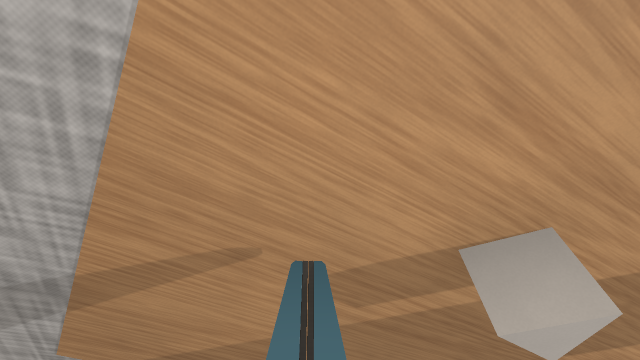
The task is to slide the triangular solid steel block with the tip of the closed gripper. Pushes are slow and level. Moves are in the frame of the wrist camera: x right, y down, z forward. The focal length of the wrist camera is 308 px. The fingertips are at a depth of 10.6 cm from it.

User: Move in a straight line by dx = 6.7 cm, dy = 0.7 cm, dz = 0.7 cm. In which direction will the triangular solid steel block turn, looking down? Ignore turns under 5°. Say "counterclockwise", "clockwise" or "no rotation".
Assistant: no rotation

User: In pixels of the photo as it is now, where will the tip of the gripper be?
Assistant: (492, 278)

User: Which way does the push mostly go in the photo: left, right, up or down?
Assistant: right

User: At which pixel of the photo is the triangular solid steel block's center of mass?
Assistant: (527, 291)

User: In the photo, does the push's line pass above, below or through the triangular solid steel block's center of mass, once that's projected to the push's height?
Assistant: Through it
